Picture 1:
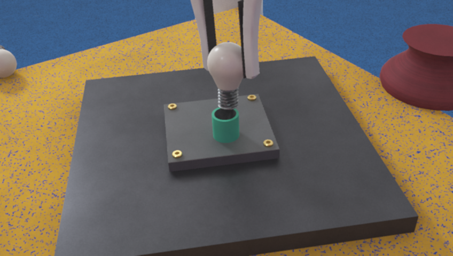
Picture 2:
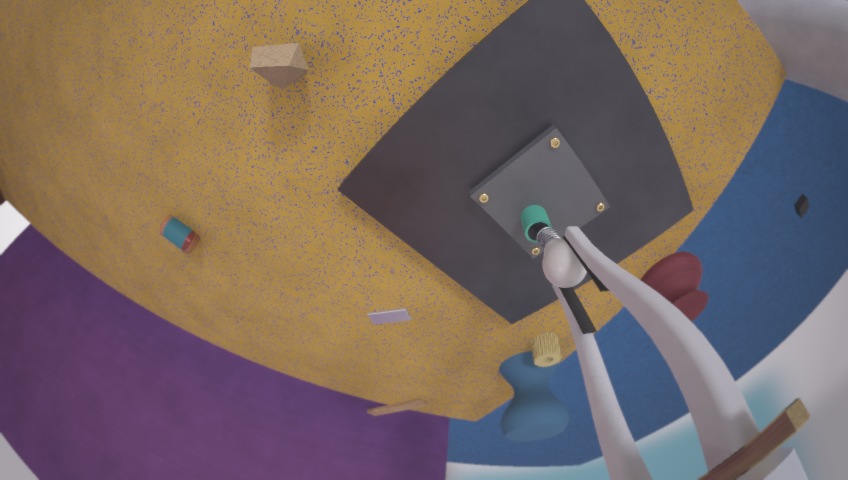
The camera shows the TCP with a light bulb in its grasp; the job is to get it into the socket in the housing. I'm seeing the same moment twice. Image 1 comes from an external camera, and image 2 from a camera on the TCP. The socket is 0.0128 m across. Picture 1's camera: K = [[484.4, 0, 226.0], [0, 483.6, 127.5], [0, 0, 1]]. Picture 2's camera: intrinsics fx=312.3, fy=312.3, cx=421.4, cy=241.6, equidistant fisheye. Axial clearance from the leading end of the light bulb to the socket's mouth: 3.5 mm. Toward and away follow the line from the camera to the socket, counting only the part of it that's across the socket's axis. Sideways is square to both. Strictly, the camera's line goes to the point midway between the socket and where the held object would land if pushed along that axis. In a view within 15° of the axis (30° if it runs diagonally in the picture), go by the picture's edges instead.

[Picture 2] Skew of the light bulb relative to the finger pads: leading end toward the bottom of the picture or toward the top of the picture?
Up
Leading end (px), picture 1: (228,106)
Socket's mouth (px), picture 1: (225,113)
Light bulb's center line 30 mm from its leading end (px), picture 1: (227,56)
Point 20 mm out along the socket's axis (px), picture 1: (223,83)
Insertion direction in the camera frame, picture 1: [0.04, 0.81, 0.58]
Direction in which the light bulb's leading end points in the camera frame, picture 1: [0.01, 0.90, 0.43]
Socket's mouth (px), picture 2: (538,231)
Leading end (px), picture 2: (545,235)
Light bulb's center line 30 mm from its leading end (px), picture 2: (568,269)
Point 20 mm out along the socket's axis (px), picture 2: (546,255)
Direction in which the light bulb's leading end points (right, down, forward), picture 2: [-0.07, -0.55, 0.83]
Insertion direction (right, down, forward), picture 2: [0.09, -0.62, 0.78]
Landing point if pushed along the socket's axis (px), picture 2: (544,231)
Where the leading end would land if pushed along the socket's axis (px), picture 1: (228,111)
